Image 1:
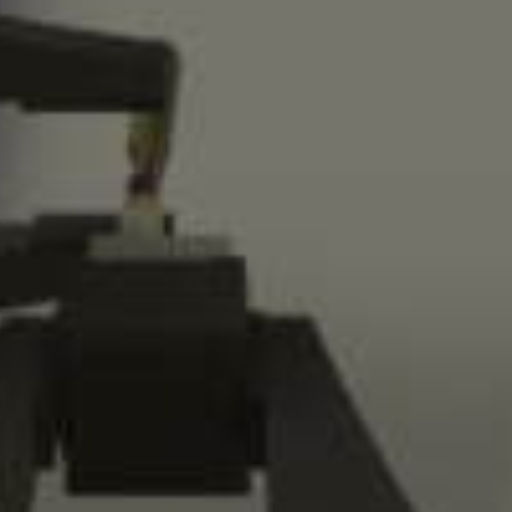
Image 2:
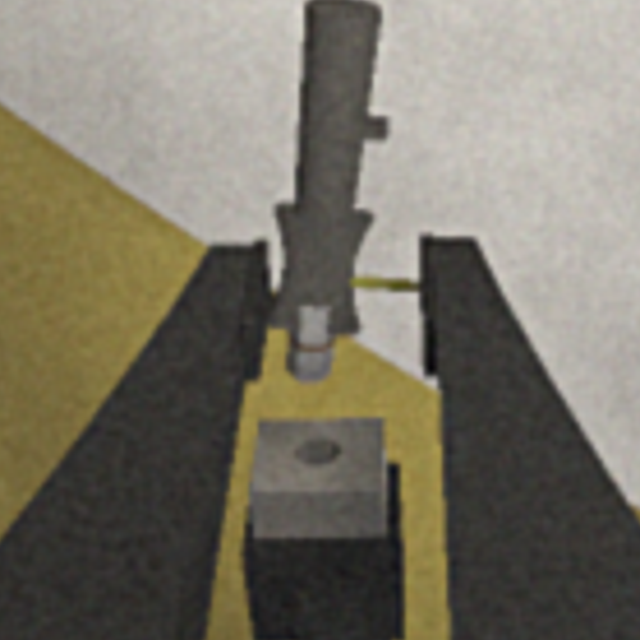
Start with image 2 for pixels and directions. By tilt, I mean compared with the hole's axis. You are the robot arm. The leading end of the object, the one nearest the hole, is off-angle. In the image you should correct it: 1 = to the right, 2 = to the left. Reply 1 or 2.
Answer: 1
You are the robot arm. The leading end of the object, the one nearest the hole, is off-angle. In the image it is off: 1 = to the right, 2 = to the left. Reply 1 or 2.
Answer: 2
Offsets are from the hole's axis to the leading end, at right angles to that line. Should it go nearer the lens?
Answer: No
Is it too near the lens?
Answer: Yes
